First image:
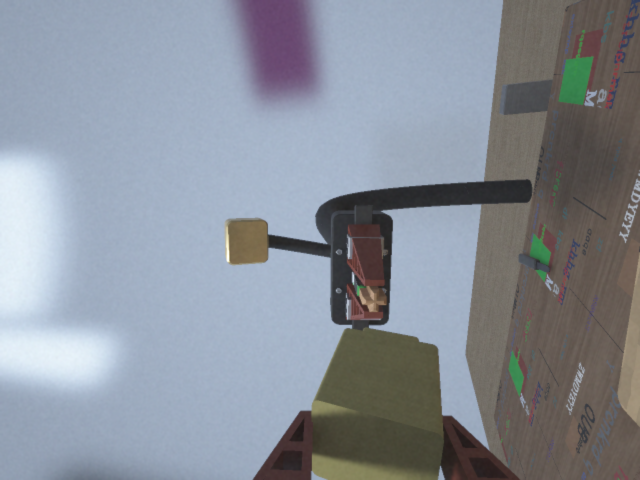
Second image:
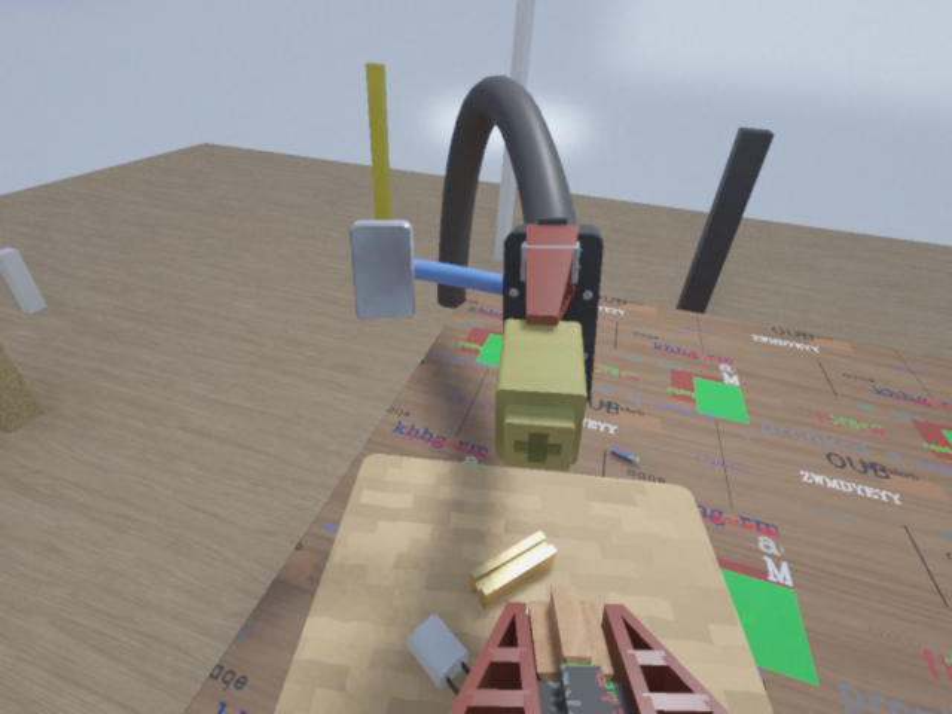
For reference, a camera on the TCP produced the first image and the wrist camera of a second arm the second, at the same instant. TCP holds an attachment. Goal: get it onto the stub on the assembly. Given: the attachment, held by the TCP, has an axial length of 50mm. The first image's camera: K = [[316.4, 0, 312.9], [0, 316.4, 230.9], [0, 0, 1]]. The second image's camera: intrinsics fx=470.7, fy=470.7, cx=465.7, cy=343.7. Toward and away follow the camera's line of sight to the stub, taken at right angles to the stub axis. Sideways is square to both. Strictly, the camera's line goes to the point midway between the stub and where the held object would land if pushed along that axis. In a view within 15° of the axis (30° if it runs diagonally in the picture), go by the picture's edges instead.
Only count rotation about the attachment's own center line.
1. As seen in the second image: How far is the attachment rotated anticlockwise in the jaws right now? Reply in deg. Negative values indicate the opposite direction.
-1
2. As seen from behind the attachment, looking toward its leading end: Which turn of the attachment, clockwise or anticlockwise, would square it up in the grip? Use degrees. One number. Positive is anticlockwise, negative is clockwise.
-1
